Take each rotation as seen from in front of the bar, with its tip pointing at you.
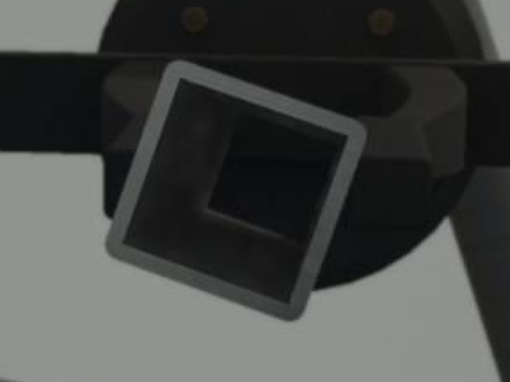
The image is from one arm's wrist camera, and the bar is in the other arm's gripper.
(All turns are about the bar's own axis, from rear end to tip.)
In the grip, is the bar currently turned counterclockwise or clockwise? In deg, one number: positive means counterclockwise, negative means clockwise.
-18
